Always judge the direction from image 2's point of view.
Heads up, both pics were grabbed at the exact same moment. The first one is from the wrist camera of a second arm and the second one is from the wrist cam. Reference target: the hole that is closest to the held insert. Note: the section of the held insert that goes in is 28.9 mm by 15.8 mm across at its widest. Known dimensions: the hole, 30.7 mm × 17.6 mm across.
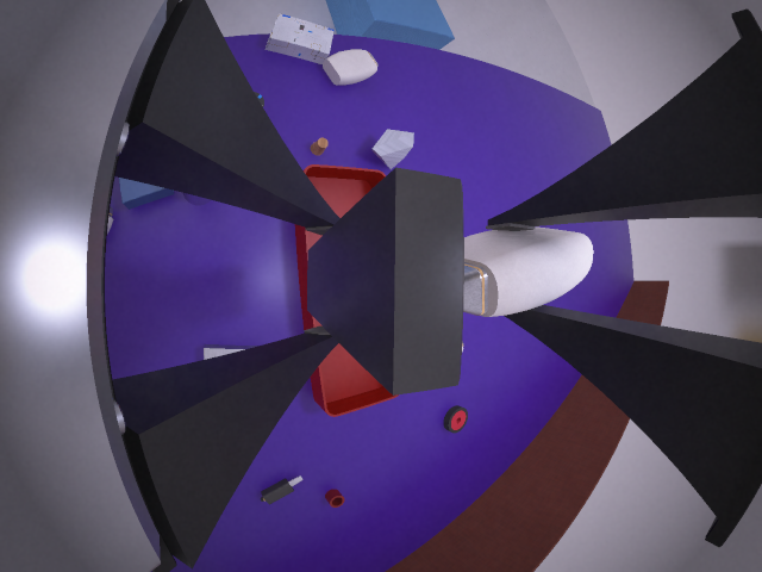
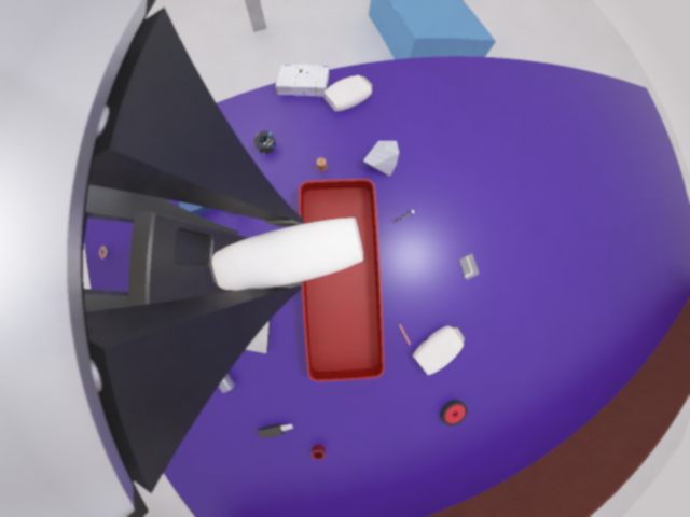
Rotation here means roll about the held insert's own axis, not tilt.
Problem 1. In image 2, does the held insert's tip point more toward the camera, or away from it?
Away
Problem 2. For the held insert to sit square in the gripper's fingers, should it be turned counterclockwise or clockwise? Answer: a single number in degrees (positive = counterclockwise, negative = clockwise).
-9
